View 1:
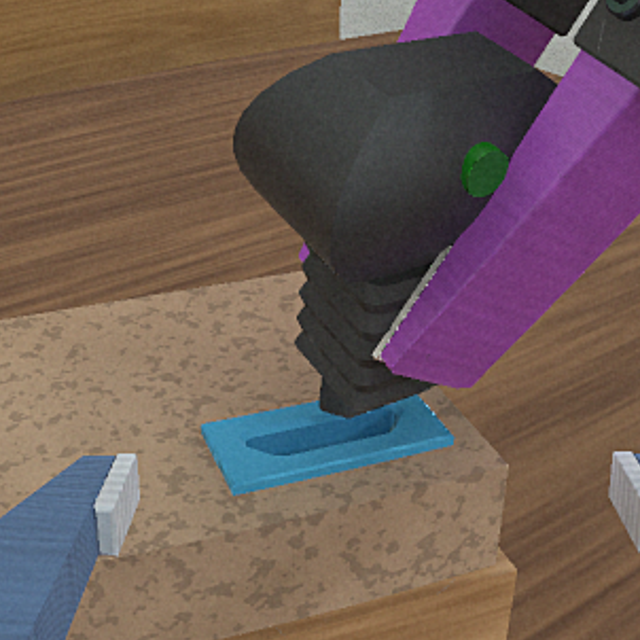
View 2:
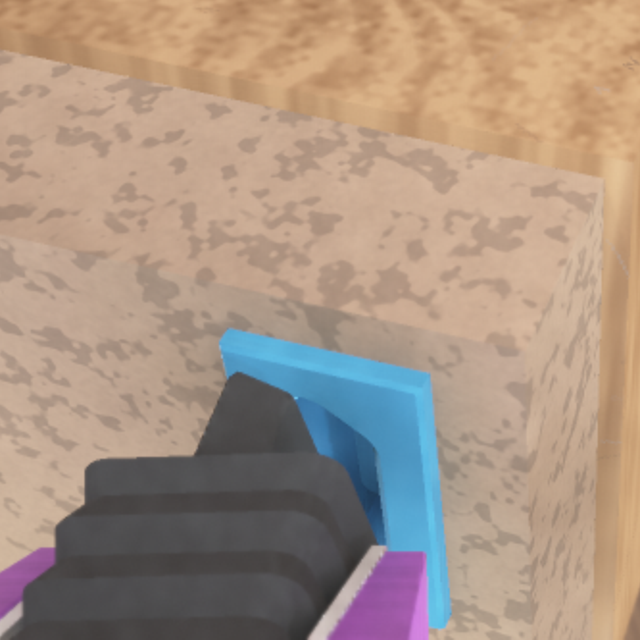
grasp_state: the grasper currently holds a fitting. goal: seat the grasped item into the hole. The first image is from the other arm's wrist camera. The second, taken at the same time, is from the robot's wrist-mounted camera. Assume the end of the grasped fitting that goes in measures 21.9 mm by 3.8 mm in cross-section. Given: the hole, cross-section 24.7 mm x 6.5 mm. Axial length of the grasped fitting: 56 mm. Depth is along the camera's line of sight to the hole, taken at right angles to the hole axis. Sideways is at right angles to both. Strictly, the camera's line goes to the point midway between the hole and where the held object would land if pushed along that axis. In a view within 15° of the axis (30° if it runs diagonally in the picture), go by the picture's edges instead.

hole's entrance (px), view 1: [326, 429]
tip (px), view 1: [384, 396]
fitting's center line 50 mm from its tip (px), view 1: [430, 103]
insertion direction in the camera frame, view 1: [-0.02, 0.90, 0.43]
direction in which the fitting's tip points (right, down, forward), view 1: [-0.09, 0.82, 0.56]
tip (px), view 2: [298, 457]
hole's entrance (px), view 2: [339, 501]
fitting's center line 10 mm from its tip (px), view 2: [255, 571]
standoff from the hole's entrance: 3.1 mm
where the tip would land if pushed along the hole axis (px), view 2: [316, 426]
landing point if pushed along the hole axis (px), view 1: [383, 413]

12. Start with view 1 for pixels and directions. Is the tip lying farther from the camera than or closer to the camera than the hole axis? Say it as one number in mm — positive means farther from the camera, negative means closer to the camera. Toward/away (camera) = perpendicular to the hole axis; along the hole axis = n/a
4.9

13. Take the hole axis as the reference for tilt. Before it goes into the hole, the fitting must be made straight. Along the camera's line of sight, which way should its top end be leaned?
Away from the camera

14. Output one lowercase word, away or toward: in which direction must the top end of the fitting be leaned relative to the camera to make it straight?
away

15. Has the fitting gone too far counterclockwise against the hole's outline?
Yes

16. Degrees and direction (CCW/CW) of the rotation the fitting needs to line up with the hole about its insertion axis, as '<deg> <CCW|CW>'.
10 CW

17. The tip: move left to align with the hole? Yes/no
yes

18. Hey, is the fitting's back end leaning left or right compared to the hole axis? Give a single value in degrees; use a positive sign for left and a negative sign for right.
-5

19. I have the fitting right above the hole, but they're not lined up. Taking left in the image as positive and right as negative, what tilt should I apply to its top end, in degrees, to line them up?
5°
